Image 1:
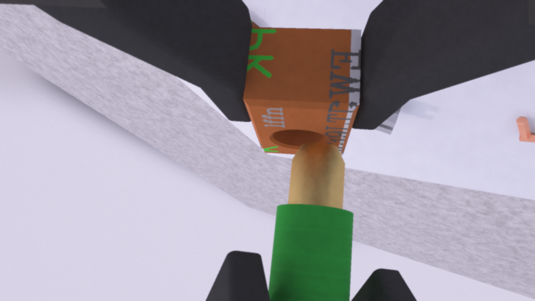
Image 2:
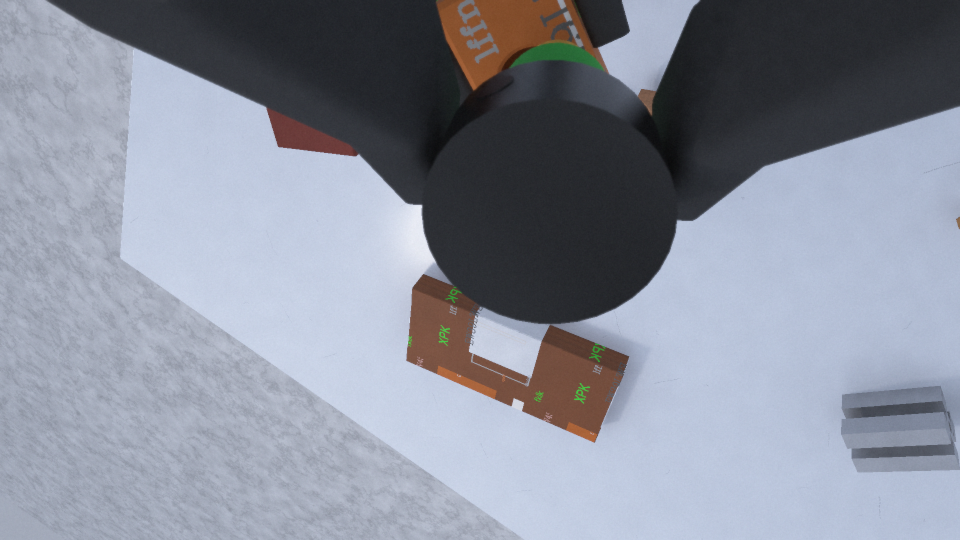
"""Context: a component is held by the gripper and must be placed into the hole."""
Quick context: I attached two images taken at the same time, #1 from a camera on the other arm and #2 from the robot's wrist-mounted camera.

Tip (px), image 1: (319, 147)
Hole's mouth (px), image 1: (299, 140)
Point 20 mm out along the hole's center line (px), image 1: (294, 209)
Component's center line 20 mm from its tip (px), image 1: (314, 219)
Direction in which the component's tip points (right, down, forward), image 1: [0.11, -0.95, 0.28]
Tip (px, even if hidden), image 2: (556, 70)
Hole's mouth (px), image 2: (535, 85)
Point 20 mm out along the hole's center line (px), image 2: (531, 116)
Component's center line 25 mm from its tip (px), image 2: (554, 111)
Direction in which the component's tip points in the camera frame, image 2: [0.11, -0.54, 0.83]
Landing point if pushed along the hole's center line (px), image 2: (557, 67)
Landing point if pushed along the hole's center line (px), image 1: (319, 139)
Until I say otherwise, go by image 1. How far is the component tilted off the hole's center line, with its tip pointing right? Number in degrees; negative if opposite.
1
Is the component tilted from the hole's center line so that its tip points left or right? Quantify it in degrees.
1° right
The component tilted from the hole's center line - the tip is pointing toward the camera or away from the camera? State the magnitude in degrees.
1° toward
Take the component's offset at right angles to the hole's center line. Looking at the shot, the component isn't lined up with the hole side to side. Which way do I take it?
Left
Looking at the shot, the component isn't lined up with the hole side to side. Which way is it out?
Right
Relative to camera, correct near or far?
Far
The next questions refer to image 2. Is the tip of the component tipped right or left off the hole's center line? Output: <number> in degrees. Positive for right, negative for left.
1
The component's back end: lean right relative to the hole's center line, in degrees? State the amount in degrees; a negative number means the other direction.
-1
